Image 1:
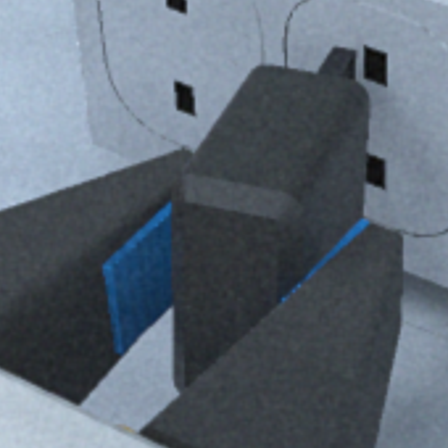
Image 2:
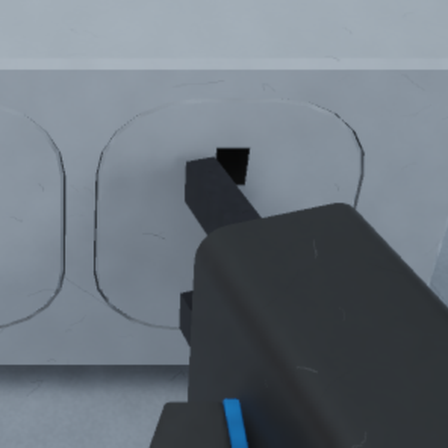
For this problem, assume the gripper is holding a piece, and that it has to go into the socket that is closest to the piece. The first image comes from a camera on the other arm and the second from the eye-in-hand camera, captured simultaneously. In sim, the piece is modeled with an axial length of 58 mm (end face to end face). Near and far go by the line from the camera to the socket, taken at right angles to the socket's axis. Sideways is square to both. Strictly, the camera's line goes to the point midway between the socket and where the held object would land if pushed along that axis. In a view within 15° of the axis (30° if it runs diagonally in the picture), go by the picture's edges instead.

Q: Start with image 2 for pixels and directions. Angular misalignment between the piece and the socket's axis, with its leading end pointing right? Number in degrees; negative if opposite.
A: -17
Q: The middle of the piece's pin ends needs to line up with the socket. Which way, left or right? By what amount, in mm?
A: right, 4.4 mm
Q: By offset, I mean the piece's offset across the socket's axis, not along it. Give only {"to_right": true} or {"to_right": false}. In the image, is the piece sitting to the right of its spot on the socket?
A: {"to_right": false}
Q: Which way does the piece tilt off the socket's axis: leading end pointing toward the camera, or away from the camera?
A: away
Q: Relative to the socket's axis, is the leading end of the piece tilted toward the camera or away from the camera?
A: away
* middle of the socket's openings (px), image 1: (375, 119)
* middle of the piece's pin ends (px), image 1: (342, 122)
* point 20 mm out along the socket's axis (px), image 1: (310, 184)
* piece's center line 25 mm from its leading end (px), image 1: (297, 197)
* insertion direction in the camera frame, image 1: [0.56, -0.61, 0.56]
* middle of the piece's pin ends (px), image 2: (194, 243)
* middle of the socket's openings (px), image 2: (223, 225)
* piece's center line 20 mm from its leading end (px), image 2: (262, 348)
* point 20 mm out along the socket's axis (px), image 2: (248, 346)
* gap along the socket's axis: 3.3 mm
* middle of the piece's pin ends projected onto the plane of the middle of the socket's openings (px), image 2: (191, 225)
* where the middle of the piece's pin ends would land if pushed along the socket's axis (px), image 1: (352, 111)
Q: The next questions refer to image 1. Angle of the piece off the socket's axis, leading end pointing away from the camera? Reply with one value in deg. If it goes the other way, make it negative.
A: 16
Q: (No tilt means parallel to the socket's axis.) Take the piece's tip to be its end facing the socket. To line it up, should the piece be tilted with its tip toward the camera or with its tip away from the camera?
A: Tilt it 16° with its tip toward the camera.
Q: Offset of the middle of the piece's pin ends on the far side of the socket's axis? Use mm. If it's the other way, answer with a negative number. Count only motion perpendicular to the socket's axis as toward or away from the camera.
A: 2.6
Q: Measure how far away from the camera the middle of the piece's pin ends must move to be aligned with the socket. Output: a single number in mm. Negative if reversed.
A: -2.6
